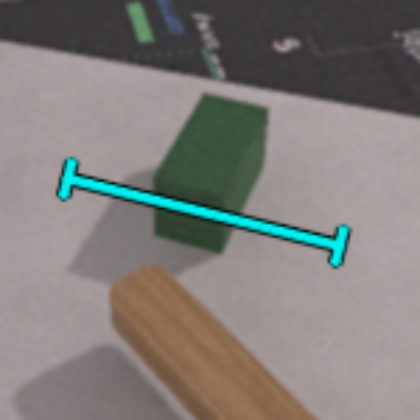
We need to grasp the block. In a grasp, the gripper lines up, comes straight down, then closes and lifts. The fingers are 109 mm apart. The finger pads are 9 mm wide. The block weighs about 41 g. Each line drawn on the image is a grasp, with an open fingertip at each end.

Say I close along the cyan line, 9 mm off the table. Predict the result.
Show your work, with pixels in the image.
Open fingertips: (67, 178) and (339, 245)
Way in: clear.
The fingers overlap it by 22 mm from their tips.
Width at the pads: 27 mm
Once gripped, the pads press on it head-on.
Weight: about 41 g
Center of mass: (212, 171), 17 mm horizontally from the middle of where it's gripped
The pads can hold that.
Answer: It's held firmly, and lifts cleanly.
